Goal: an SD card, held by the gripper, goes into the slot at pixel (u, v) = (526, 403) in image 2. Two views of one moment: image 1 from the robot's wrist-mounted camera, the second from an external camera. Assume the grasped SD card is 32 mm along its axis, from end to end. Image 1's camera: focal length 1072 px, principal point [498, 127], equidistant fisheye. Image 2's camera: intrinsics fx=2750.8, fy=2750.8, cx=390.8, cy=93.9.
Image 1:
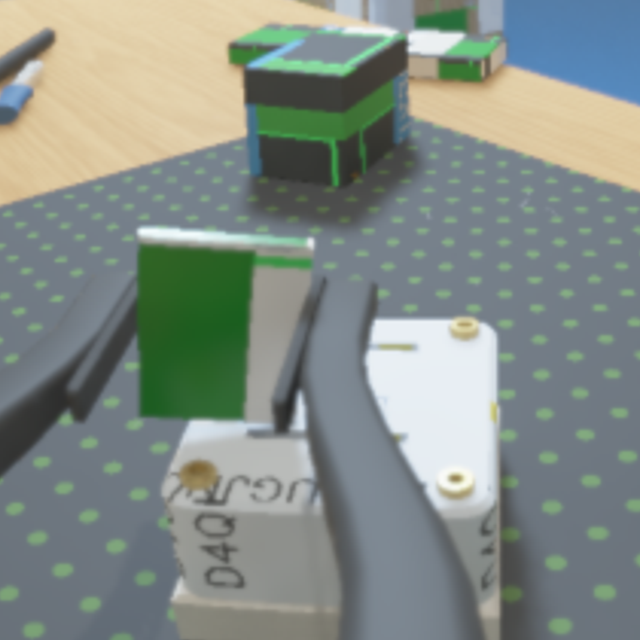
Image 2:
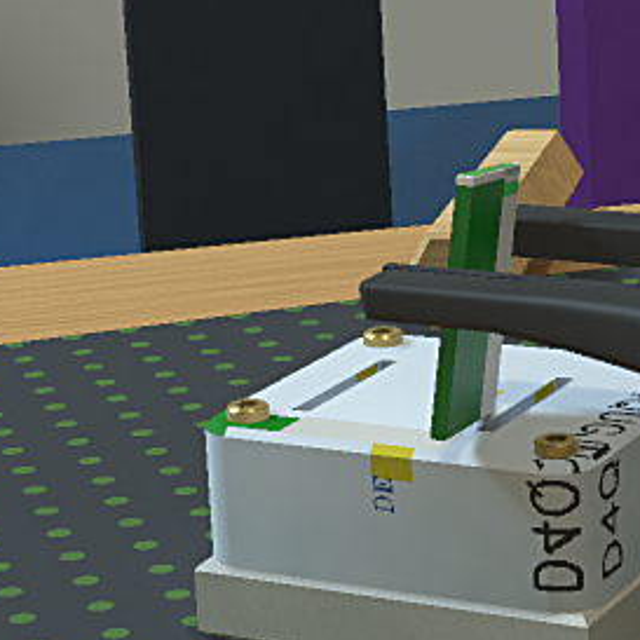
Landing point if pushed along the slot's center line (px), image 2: [464, 440]
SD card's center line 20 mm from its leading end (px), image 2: [479, 265]
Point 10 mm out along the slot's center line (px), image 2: [523, 328]
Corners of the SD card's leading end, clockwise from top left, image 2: [429, 439], [479, 409], [494, 411], [446, 442]
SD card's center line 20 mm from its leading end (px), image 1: [222, 310]
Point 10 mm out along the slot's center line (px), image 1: [320, 379]
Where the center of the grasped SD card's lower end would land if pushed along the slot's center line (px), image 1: [219, 428]
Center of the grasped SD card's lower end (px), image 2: [463, 425]
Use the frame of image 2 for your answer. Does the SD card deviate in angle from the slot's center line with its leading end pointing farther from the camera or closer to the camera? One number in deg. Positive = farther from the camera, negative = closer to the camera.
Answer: -7
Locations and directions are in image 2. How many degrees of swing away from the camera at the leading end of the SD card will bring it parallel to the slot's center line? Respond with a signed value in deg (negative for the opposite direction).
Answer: +7
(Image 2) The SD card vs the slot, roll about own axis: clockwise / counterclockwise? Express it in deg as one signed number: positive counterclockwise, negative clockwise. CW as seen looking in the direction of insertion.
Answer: +12
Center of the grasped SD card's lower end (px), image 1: [218, 418]
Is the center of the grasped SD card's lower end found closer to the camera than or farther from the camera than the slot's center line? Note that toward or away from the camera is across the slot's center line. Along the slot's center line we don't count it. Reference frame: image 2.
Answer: Closer
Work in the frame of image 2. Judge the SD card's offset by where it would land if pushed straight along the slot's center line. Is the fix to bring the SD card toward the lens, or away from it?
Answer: Away from the lens, 14.4 mm.
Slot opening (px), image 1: [325, 435]
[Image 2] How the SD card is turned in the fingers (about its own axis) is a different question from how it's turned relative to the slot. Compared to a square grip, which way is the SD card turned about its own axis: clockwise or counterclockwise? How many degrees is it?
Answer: 12° counterclockwise
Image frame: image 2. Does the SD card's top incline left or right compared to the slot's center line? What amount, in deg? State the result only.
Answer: 9° right
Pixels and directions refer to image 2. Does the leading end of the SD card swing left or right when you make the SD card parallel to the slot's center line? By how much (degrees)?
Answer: 9° right
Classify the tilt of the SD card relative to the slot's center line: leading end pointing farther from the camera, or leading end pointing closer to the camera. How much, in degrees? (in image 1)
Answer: 7° farther
